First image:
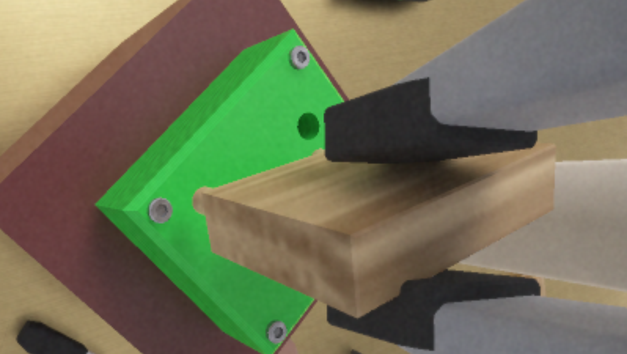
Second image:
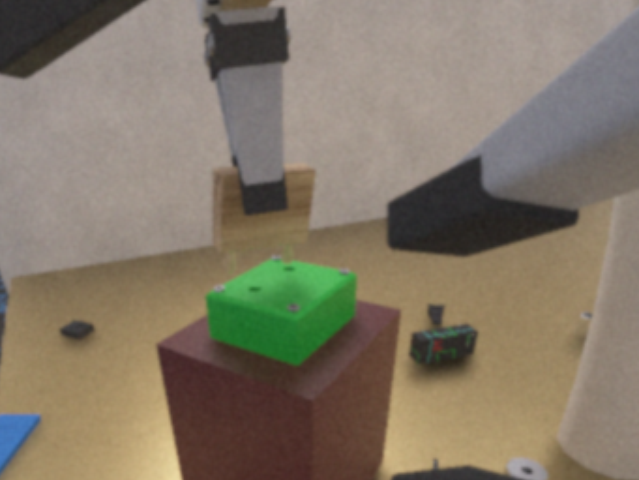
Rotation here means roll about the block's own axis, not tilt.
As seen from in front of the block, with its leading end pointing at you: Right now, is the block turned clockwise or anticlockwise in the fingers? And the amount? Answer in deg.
18° clockwise
